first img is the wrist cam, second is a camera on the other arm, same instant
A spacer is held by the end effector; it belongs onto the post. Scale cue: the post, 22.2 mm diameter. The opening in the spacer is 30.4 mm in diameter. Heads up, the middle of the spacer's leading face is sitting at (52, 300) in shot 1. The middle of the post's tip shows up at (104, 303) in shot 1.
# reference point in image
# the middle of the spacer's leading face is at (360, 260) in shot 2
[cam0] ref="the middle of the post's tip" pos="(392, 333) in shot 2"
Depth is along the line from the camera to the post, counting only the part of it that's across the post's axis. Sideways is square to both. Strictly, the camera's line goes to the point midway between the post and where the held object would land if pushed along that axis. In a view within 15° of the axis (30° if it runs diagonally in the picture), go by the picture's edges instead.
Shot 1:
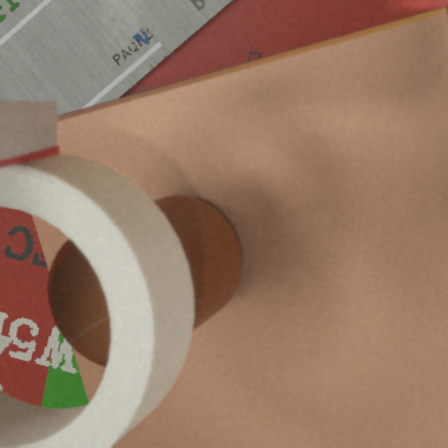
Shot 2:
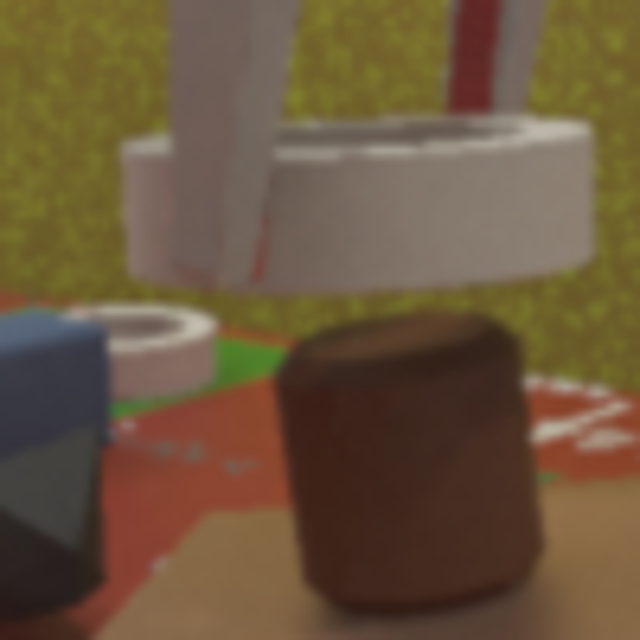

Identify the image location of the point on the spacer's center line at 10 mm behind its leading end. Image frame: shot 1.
(2, 324)
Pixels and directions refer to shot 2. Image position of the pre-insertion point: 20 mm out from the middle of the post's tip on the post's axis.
(360, 107)
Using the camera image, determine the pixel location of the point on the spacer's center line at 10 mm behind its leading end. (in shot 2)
(356, 147)
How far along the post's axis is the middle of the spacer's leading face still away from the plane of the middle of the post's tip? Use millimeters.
6.2 mm
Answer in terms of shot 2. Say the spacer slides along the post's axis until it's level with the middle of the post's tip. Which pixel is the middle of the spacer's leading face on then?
(370, 328)
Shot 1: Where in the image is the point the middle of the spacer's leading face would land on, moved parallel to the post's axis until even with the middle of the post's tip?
(83, 285)
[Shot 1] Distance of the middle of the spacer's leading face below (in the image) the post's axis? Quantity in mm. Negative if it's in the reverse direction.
-3.8
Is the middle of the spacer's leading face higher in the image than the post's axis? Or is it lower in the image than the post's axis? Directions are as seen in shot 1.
Higher
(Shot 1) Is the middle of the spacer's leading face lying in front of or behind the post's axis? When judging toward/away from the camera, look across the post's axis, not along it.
Behind
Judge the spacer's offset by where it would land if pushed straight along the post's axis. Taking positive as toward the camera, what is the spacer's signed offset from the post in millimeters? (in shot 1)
-1.7 mm
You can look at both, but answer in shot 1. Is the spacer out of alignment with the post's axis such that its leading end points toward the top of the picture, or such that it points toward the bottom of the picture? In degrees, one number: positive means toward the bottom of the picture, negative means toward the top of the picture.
1
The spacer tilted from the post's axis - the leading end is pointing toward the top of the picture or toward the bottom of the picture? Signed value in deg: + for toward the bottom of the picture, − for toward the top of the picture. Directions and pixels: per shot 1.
1
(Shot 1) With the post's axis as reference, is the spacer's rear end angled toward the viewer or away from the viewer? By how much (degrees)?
6 degrees toward
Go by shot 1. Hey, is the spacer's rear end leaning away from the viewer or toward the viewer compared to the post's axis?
Toward
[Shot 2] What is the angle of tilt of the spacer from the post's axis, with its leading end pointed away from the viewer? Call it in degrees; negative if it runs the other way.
-2
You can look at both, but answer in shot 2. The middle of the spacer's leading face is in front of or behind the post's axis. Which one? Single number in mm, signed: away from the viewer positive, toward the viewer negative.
3.8
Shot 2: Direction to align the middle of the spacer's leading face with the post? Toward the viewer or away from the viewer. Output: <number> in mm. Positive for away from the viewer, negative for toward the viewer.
-3.8
